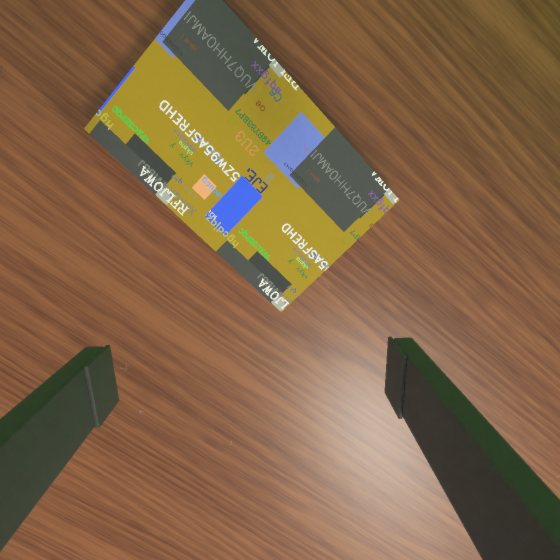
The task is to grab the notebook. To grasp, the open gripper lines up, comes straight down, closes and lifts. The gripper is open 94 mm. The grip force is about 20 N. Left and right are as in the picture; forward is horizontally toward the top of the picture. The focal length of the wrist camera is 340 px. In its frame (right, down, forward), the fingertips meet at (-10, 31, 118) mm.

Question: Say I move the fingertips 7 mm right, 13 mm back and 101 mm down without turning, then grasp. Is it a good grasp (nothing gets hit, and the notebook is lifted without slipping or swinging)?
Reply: No

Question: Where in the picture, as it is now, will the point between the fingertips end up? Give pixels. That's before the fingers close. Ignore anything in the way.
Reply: (273, 305)

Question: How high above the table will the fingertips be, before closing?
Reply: 7 mm
